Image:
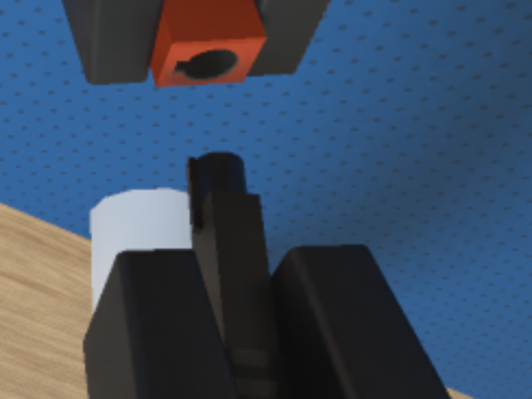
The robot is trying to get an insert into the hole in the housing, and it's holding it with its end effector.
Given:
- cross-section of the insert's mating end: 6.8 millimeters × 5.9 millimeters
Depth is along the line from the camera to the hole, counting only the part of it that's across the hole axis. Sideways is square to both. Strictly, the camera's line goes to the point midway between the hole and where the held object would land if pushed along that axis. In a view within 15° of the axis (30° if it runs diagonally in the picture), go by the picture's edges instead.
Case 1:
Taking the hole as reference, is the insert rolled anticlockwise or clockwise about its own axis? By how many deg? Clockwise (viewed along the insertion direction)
Anticlockwise, 1°

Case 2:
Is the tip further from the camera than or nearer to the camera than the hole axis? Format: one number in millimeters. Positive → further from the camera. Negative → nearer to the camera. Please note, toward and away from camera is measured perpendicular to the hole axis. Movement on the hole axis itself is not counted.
4.2

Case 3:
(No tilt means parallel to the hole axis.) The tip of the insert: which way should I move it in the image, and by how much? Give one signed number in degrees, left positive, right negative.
9°

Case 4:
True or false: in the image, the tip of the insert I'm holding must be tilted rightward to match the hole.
False

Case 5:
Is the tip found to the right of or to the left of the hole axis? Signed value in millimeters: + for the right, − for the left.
-2.5

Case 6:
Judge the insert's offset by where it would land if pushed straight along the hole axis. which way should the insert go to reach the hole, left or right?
right

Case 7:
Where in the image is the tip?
x=218, y=162

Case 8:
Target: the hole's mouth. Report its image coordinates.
x=209, y=65

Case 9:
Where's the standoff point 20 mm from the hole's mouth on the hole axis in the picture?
x=253, y=201

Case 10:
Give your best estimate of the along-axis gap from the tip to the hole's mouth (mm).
11.9 mm

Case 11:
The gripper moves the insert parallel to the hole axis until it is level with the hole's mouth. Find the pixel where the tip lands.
x=195, y=86

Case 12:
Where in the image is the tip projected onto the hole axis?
x=234, y=142

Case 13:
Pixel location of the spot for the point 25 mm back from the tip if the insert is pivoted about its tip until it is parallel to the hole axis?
x=277, y=354
